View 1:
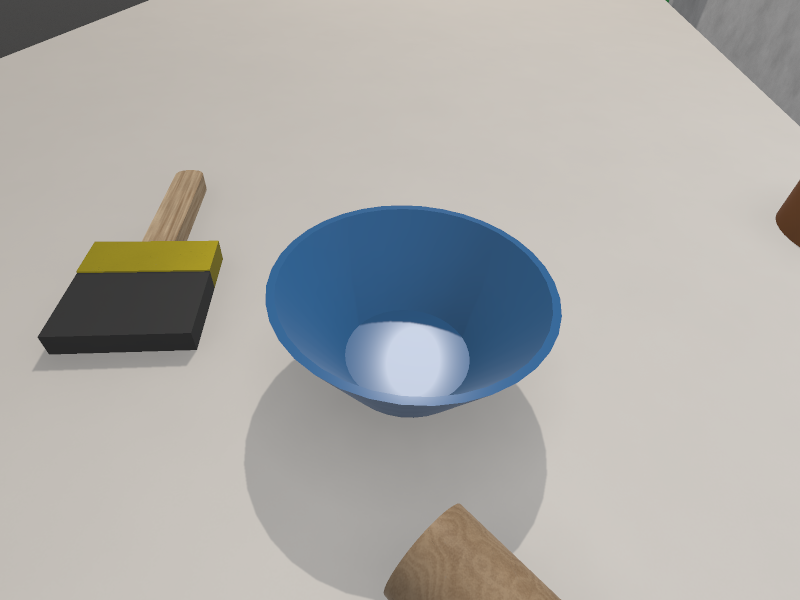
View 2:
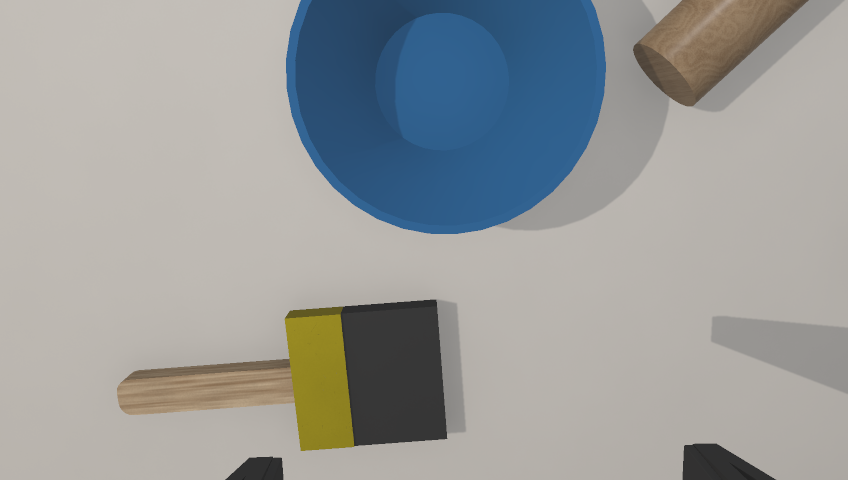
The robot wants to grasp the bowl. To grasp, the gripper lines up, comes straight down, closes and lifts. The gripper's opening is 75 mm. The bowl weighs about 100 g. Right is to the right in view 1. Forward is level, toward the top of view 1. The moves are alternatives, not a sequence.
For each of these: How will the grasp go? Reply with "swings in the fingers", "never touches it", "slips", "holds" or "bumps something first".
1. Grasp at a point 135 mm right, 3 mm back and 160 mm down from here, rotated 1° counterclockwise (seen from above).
bumps something first
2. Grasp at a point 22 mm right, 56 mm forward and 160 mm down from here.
bumps something first
